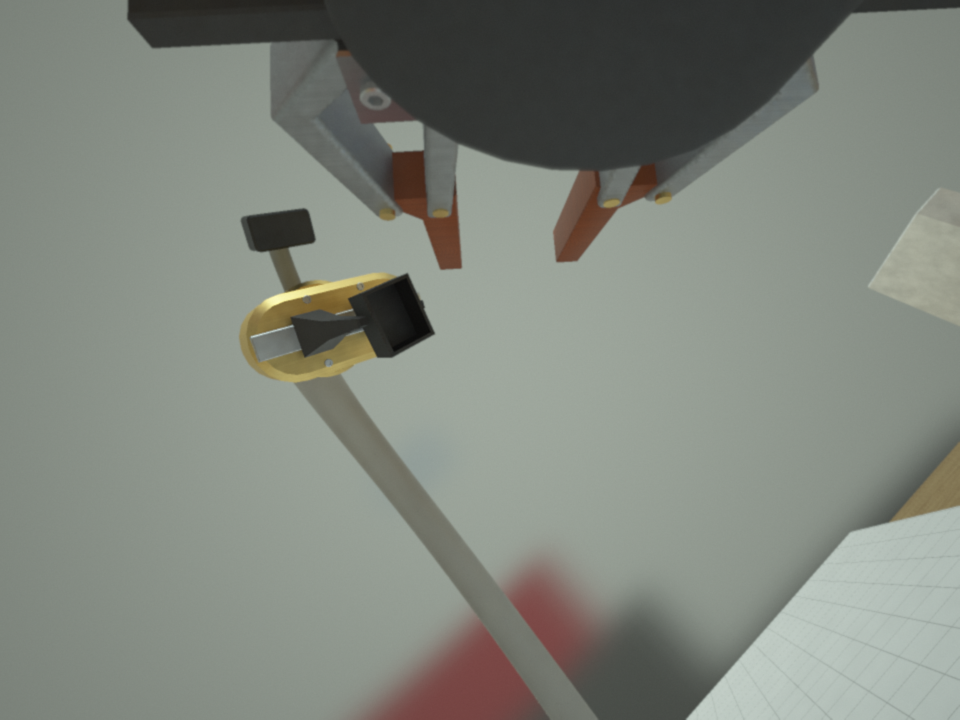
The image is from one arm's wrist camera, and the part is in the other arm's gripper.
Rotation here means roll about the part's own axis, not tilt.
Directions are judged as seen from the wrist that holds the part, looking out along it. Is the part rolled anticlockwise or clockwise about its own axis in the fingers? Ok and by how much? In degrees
Clockwise, 9°
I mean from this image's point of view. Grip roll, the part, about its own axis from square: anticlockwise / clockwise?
Anticlockwise
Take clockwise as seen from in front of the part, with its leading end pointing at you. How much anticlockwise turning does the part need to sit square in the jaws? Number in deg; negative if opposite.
-9
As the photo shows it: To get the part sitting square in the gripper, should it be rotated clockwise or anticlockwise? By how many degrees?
Clockwise, 9°
